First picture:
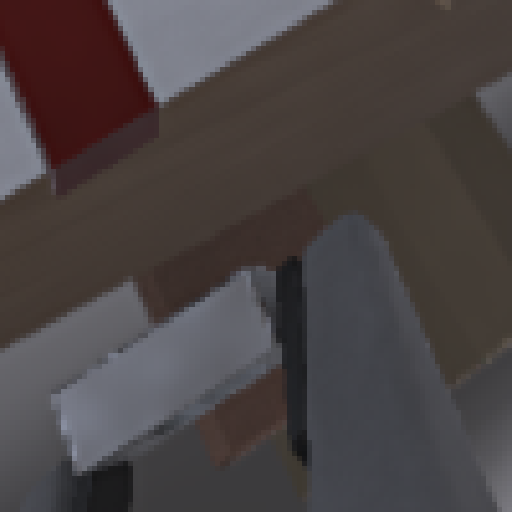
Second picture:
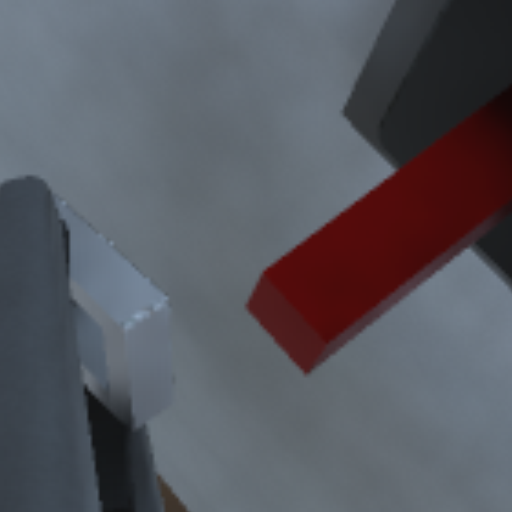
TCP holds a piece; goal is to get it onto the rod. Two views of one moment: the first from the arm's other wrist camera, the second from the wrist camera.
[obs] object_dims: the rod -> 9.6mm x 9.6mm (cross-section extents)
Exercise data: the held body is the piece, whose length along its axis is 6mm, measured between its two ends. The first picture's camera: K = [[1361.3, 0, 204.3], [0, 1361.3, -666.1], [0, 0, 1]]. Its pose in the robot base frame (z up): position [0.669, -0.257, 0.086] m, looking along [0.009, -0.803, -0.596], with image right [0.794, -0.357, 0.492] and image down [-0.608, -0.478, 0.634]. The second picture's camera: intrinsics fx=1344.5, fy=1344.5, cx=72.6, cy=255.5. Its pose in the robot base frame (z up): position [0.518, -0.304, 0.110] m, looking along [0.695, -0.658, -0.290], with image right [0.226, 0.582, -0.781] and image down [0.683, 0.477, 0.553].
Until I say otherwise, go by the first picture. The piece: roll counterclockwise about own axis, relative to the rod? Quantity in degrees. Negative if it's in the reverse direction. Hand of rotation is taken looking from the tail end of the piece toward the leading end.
17
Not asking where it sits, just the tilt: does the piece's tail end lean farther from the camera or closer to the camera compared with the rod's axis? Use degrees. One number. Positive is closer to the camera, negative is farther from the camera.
-1
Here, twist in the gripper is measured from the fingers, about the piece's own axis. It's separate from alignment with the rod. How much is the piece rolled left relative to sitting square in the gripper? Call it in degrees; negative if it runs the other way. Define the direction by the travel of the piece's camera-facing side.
-12
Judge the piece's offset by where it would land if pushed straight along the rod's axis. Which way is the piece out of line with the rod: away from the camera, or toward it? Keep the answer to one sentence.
It is out of line away from the camera.
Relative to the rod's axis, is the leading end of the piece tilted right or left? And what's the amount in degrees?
right, 3°
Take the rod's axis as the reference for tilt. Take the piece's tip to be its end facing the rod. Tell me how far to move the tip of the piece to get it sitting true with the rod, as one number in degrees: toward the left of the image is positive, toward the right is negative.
3°
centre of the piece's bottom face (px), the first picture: (176, 328)
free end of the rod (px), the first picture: (107, 152)
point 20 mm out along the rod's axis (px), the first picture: (228, 418)
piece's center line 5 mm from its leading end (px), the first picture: (202, 394)
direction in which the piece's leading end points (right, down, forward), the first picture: [-0.44, -0.67, 0.60]
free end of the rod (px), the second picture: (284, 325)
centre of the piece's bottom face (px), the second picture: (114, 298)
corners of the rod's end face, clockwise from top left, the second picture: (262, 272), (327, 344), (306, 375), (245, 307)
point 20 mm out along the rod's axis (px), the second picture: (133, 442)
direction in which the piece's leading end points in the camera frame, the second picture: [0.79, -0.52, 0.33]
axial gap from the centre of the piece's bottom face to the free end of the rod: 1.18 cm
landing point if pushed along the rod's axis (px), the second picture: (201, 234)
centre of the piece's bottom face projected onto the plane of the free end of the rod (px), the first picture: (113, 188)
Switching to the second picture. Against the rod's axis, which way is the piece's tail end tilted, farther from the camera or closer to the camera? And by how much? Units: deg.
closer, 3°
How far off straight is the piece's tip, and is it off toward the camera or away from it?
3°, away from the camera
